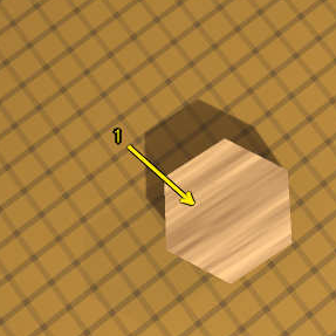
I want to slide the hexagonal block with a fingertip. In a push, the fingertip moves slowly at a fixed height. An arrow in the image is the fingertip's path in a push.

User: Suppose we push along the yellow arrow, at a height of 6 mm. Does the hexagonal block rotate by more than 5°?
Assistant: Yes
